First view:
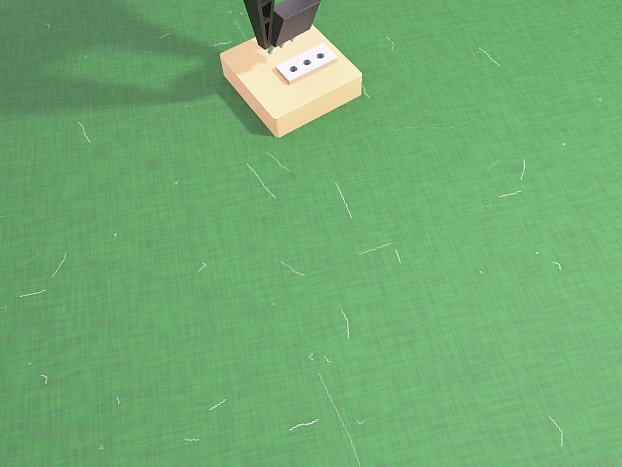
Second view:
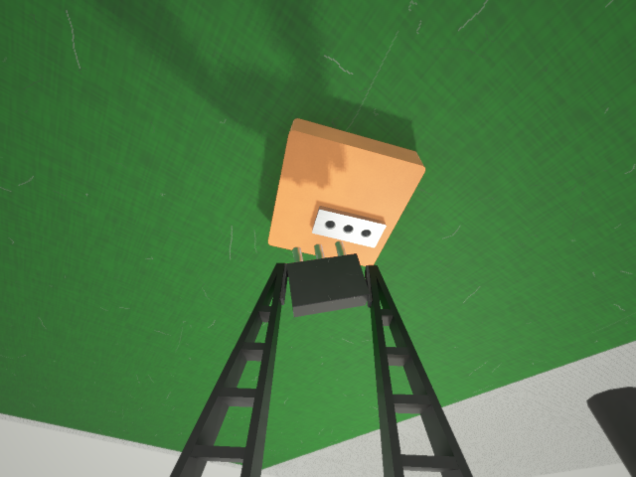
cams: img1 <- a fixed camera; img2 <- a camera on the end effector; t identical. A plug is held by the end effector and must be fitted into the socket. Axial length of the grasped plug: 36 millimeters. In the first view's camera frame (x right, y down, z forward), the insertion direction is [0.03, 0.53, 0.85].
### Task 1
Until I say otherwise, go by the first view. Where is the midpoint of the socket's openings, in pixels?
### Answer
(306, 61)
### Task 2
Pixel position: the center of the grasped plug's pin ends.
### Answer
(281, 46)
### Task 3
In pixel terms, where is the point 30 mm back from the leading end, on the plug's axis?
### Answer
(293, 11)
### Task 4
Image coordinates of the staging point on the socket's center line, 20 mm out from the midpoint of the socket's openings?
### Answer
(305, 40)
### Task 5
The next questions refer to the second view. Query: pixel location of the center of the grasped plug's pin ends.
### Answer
(317, 246)
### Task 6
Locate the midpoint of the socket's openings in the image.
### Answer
(348, 229)
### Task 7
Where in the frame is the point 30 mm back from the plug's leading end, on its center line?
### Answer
(328, 294)
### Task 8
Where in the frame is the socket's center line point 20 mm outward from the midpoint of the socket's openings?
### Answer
(349, 250)
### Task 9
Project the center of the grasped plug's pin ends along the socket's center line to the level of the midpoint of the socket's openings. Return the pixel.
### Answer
(319, 221)
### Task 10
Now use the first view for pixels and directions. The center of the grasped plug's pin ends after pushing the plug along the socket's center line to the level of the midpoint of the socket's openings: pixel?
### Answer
(284, 71)
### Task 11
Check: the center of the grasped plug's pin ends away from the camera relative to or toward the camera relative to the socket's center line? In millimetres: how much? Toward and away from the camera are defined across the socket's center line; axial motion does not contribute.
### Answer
Toward, 8.6 mm
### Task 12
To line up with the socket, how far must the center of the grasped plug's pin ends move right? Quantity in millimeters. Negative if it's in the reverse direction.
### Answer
17.1
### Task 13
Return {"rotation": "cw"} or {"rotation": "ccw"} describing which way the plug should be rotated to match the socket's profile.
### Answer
{"rotation": "cw"}
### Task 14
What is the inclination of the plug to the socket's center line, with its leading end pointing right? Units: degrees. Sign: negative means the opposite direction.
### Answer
-19
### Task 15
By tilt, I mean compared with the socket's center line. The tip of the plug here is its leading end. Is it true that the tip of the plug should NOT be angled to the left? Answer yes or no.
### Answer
yes
